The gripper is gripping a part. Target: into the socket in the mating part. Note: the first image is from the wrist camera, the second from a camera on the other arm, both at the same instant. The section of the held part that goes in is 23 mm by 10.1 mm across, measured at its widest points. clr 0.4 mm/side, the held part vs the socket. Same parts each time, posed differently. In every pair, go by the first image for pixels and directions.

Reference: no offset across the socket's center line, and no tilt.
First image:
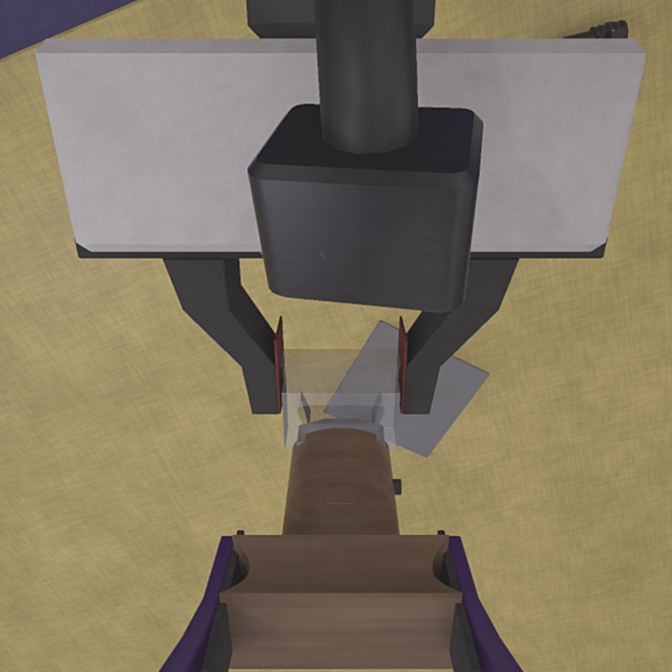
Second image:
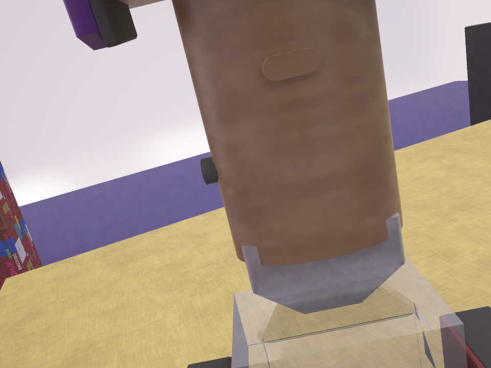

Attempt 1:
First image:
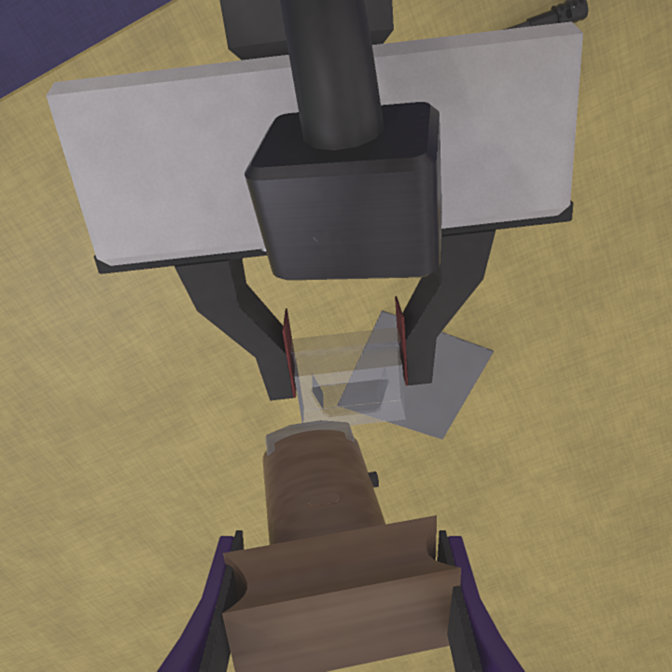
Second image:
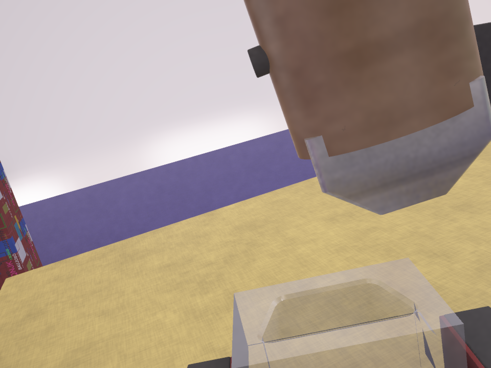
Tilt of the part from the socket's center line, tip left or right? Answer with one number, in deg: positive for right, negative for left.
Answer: -8

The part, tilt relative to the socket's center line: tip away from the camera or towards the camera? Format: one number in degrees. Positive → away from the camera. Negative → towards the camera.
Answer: 1
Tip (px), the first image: [306, 428]
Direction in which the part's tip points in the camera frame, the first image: [-0.17, -0.42, 0.89]

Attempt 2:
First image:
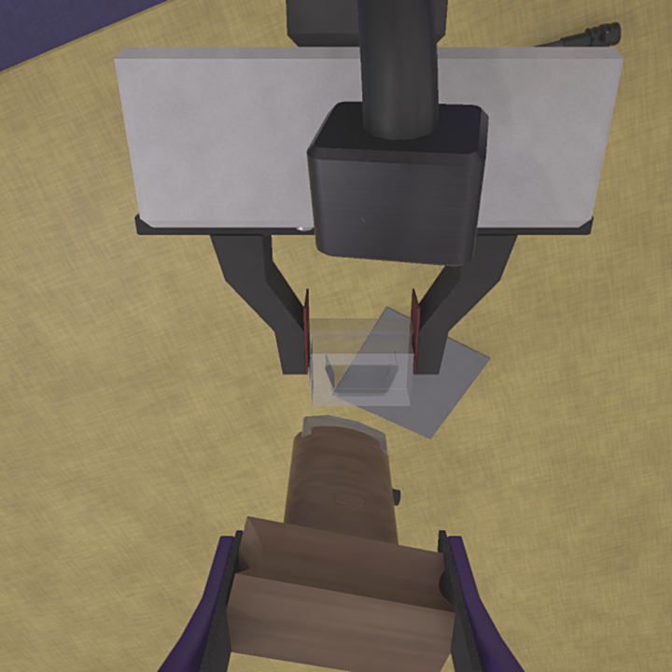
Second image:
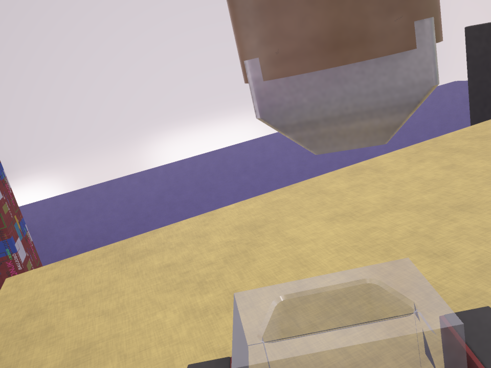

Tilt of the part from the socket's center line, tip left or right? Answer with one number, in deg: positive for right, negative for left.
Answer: 0

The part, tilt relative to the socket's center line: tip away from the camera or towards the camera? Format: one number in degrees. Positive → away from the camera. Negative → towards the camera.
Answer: 0
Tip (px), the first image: [341, 424]
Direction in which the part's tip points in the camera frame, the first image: [0.00, -0.45, 0.90]

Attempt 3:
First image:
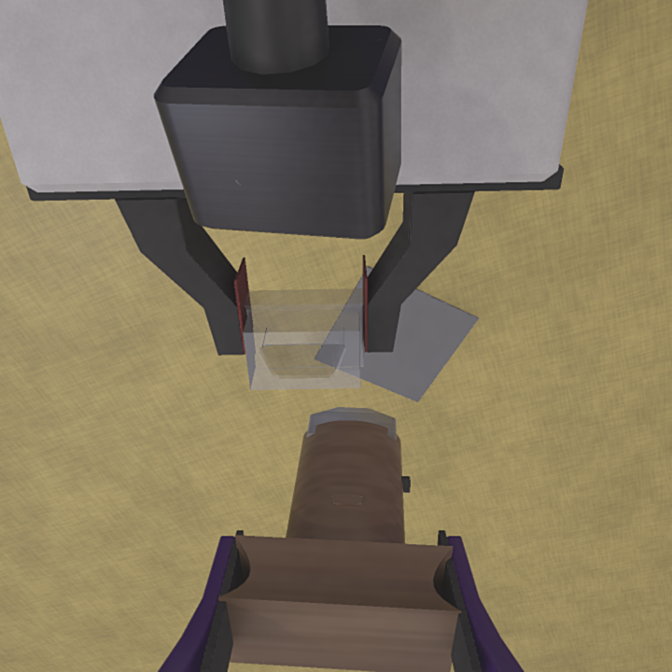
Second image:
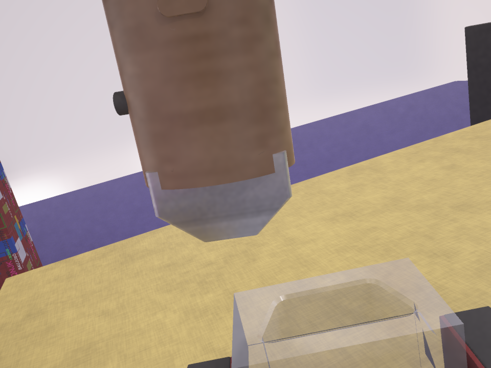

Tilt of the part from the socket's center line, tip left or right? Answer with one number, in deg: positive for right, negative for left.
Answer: 4

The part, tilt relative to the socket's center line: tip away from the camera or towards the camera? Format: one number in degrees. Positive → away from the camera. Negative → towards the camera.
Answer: 0
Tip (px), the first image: [353, 413]
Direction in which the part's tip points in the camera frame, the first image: [0.06, -0.52, 0.85]
